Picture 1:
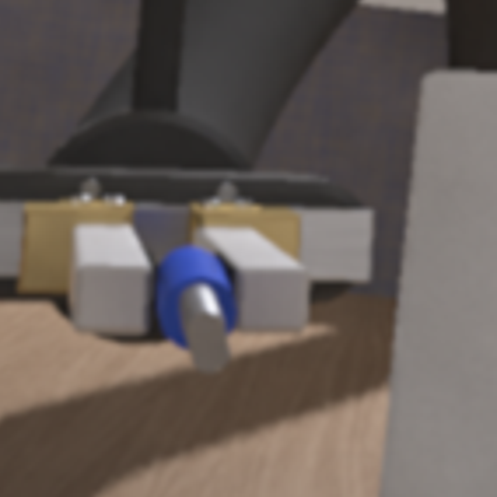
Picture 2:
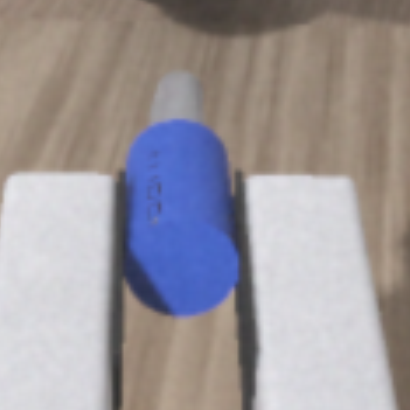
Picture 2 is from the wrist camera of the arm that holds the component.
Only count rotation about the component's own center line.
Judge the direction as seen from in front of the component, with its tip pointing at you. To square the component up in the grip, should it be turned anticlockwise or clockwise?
clockwise

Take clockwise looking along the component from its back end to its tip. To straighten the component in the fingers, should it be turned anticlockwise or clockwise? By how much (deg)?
anticlockwise, 15 deg

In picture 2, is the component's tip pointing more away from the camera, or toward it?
away
